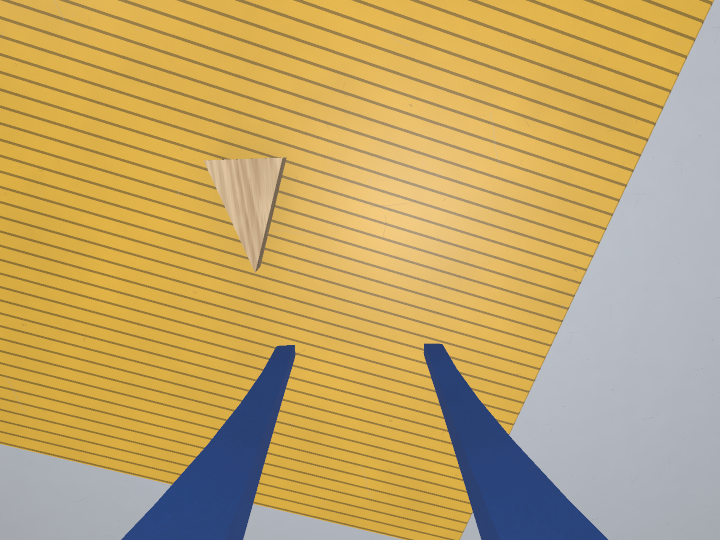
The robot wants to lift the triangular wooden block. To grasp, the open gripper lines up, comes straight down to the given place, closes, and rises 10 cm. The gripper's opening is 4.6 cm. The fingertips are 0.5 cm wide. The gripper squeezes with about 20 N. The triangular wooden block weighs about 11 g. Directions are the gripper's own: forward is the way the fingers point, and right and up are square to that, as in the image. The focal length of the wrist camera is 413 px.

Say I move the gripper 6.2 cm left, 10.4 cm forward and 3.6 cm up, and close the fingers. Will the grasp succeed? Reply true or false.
true

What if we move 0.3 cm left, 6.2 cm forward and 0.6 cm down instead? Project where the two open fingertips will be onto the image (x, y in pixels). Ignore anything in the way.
(307, 305) and (398, 303)

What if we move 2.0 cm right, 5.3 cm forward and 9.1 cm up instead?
(349, 96) and (458, 95)

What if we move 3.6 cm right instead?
(394, 348) and (523, 347)

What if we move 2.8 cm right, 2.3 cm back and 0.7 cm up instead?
(375, 361) and (529, 359)

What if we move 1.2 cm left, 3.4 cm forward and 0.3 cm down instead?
(279, 320) and (384, 319)

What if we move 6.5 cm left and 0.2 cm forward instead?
(116, 350) and (244, 348)

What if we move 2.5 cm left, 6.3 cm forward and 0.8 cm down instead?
(264, 307) and (355, 306)

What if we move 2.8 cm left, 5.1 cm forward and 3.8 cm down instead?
(258, 373) and (350, 371)
